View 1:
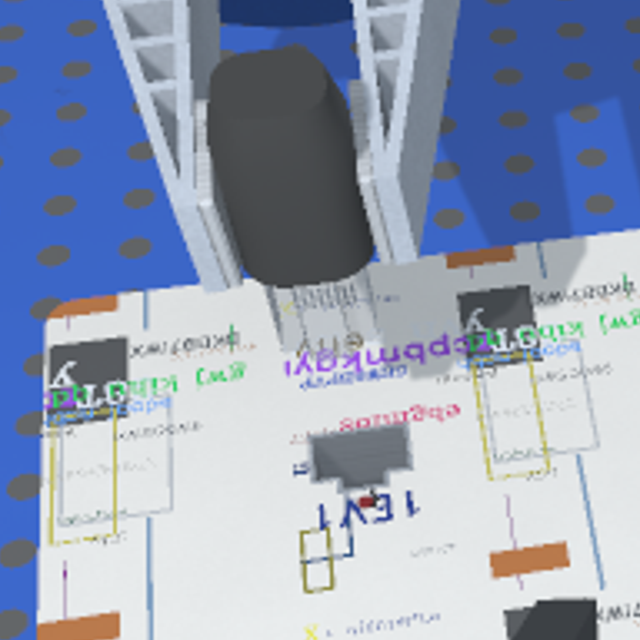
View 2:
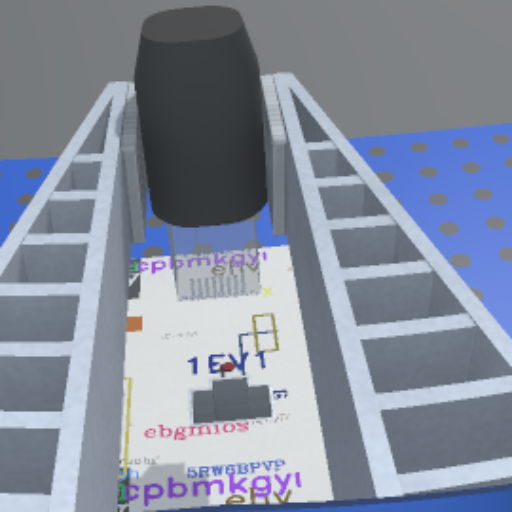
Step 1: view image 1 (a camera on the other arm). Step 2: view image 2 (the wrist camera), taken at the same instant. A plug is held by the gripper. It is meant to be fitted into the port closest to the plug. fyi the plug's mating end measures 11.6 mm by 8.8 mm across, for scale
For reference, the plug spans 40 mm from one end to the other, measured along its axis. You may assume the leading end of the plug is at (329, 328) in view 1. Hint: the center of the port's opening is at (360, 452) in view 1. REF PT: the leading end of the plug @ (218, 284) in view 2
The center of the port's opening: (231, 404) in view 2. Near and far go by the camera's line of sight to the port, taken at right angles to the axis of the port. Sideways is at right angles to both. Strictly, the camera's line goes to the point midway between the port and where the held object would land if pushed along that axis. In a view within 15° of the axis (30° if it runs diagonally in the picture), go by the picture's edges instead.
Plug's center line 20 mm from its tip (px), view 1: (301, 215)
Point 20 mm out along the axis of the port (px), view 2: (221, 312)
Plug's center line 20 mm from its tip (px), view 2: (206, 165)
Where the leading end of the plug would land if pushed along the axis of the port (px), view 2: (231, 404)
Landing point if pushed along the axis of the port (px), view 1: (360, 452)
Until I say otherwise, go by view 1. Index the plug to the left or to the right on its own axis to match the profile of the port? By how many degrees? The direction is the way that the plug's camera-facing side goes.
0 degrees
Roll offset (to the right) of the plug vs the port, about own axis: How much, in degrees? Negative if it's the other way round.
0
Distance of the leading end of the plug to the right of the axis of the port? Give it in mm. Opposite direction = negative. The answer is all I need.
0.0
